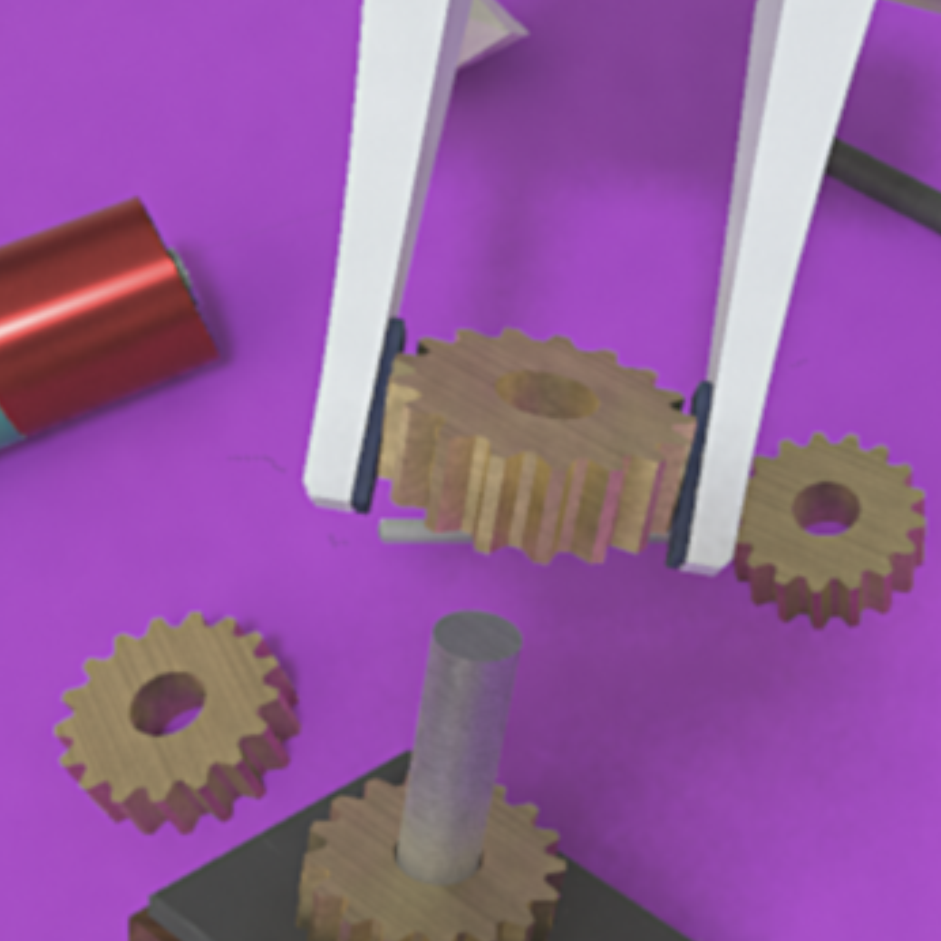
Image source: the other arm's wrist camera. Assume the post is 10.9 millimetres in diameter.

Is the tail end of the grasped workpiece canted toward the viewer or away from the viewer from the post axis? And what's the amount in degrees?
Toward, 0.5°

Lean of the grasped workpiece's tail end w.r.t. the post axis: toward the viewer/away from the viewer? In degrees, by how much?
Toward, 0.5°
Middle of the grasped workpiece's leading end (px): (530, 483)
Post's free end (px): (477, 635)
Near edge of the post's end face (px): (472, 660)
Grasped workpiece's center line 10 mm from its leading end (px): (544, 407)
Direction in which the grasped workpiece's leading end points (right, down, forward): [-0.26, 0.84, 0.47]
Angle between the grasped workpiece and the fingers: 43.1°
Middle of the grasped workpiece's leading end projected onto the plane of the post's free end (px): (500, 643)
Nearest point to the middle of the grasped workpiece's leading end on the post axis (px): (506, 474)
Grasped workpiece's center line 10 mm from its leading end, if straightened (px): (544, 406)
